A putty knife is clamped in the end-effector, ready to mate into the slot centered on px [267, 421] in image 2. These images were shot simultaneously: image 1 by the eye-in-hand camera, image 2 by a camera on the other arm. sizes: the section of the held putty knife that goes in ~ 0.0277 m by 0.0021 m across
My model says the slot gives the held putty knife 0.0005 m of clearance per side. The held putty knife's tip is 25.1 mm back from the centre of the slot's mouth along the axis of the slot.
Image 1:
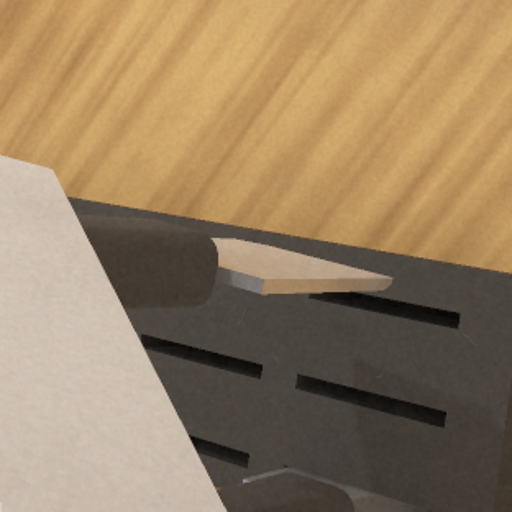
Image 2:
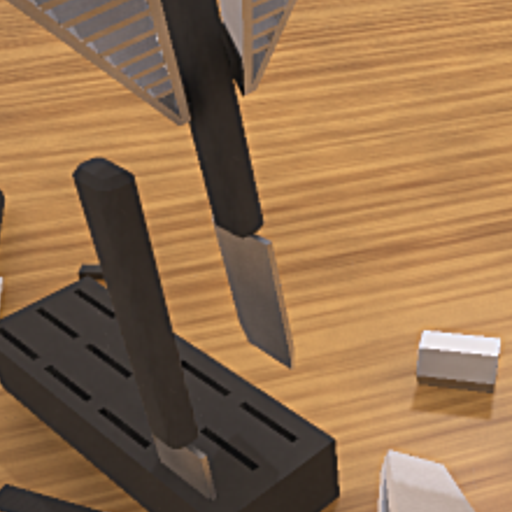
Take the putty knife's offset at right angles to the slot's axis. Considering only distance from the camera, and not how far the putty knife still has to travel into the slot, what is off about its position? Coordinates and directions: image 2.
It is too far from the camera
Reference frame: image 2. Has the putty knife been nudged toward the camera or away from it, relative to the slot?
Away from it
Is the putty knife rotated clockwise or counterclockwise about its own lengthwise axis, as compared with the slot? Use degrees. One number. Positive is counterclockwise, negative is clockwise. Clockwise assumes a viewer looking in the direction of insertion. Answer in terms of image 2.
-4
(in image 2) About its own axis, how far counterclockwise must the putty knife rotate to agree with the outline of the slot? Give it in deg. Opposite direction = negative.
+4
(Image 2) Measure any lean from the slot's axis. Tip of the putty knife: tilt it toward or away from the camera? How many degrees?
Away, 2°
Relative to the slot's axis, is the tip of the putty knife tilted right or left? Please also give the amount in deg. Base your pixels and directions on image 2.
right, 4°
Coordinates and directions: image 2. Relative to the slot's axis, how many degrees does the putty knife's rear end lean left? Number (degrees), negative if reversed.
+4
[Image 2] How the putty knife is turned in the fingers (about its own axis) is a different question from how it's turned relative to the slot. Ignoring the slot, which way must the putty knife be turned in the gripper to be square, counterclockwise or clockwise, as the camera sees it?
It must be turned clockwise in the gripper.
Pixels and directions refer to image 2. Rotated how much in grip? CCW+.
+21°
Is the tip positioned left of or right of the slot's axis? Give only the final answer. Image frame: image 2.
right
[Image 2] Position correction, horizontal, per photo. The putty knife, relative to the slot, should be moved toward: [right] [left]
Left
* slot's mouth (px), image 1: (381, 305)
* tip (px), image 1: (327, 263)
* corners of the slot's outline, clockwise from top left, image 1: (310, 283), (460, 313), (458, 329), (308, 298)
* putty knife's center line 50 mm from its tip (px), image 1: (166, 261)
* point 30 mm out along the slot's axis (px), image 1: (320, 304)
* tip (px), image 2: (270, 355)
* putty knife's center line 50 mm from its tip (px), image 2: (238, 220)
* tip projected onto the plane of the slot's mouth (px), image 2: (278, 409)
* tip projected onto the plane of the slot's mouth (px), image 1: (377, 268)
